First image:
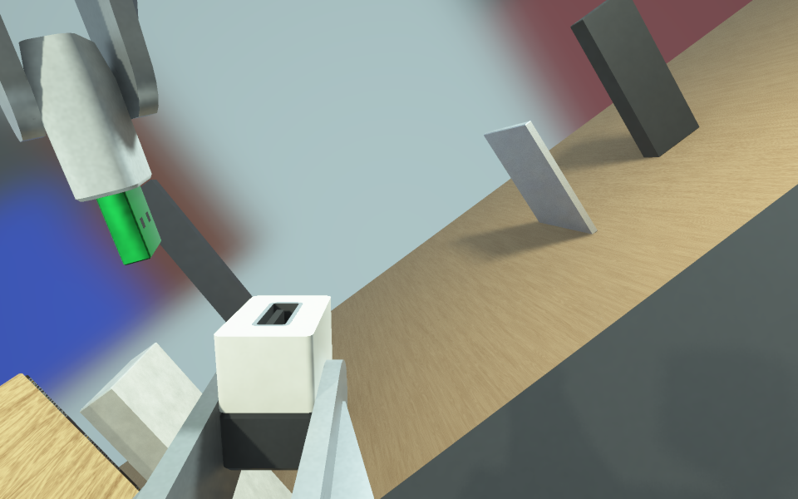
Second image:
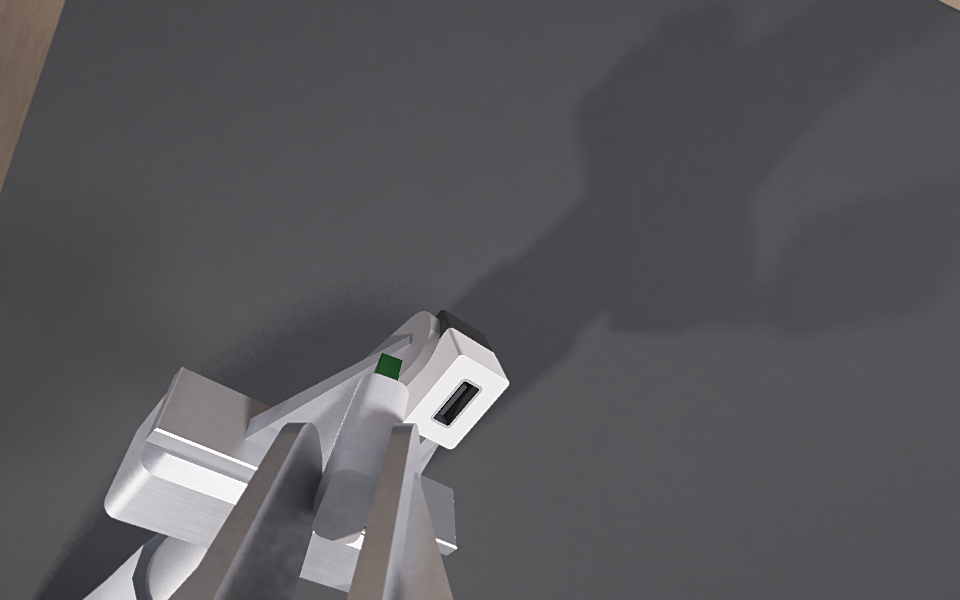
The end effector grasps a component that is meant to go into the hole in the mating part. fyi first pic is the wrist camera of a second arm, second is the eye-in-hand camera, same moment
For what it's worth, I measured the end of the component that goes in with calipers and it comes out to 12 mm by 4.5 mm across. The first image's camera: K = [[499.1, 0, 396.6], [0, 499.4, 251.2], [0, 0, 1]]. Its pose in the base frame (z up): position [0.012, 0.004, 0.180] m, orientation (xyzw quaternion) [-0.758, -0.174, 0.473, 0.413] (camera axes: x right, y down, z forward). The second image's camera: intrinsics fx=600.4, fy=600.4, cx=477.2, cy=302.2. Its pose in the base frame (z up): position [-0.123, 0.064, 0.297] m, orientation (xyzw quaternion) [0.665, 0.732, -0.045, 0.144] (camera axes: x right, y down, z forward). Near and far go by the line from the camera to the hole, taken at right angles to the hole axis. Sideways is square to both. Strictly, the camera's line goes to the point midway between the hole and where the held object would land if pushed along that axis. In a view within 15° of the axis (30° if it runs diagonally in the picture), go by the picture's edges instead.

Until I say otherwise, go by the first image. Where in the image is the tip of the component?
[144, 253]

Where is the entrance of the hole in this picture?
[279, 313]

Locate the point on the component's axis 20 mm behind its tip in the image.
[99, 142]

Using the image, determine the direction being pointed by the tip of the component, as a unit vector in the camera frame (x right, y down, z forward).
[0.21, 0.92, 0.32]

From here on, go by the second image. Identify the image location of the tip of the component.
[382, 378]

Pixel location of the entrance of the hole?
[456, 403]

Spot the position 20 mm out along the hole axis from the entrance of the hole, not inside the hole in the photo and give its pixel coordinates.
[476, 459]

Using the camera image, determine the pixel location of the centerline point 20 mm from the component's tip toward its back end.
[365, 441]

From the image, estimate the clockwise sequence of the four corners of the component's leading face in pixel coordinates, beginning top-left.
[382, 351], [403, 359], [383, 404], [362, 397]

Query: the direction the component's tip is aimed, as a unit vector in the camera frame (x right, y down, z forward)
[0.01, -0.43, 0.90]

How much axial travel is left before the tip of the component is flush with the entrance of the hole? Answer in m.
0.0107 m

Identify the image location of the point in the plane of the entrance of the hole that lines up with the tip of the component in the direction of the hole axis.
[377, 352]

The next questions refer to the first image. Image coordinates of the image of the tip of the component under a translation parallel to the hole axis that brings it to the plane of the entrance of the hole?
[149, 310]

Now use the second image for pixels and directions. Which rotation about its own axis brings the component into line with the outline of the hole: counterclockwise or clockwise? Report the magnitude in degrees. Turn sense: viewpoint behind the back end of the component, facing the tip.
16° clockwise

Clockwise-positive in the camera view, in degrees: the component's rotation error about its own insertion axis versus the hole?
-16°

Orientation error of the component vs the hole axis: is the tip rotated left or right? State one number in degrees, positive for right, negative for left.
14

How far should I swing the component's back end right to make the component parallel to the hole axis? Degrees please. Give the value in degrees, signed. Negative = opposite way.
14

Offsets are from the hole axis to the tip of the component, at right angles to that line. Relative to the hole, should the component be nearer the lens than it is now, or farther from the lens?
Farther

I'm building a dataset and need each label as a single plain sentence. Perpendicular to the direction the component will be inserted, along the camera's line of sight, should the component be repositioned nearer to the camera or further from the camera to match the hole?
It should be repositioned further from the camera.

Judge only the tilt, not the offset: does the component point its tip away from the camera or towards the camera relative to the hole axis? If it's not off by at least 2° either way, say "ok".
away

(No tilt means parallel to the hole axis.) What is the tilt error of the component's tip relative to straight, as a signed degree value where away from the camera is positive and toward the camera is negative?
+4°

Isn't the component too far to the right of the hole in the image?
No

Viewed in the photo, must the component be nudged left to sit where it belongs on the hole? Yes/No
No

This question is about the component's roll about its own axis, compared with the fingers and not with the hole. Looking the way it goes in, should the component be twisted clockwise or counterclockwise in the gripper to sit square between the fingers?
It should be twisted counterclockwise in the gripper.

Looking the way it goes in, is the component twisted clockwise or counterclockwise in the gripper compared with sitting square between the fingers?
It's twisted clockwise in the gripper.

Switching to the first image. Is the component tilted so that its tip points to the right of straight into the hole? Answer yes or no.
yes

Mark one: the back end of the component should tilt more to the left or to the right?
right
